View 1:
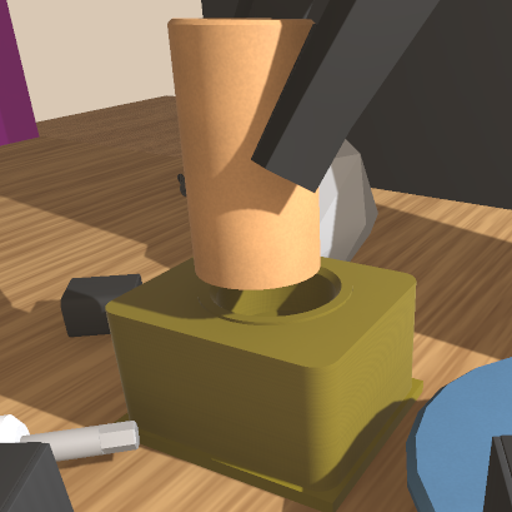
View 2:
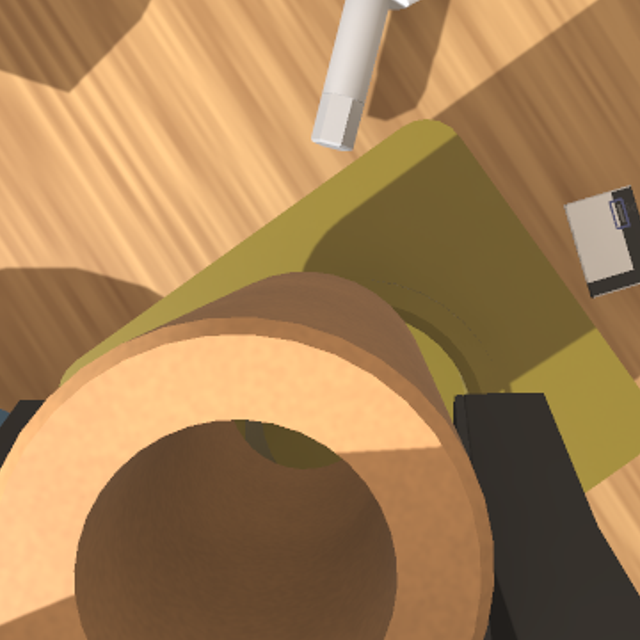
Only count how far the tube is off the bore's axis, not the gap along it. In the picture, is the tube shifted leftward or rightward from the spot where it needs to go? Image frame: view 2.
It's shifted leftward.
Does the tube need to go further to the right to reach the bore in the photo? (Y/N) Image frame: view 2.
Y
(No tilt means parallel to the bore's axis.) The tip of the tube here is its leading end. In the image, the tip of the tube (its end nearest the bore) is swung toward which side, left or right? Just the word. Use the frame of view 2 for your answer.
left
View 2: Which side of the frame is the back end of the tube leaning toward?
Right
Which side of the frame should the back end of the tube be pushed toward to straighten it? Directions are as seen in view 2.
Left
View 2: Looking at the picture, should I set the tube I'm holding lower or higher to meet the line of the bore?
lower
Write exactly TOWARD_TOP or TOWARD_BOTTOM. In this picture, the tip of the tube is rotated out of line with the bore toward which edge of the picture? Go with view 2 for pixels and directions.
TOWARD_TOP
